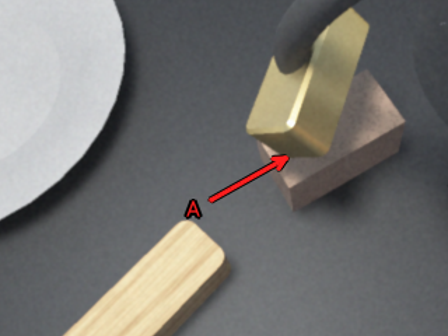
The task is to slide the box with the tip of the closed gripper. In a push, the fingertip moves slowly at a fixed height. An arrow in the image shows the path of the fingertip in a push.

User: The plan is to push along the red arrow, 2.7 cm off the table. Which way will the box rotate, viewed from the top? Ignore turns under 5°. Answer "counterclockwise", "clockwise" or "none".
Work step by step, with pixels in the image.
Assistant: The push goes from [211, 200] to [285, 158].
In the image, it goes mostly right.
The center of mass is at [330, 141]. Projected to the push's height, it's at [329, 133].
The push's line passes through the center of mass.
Pushing right, through the center of mass, slides it with almost no turn.
Answer: none
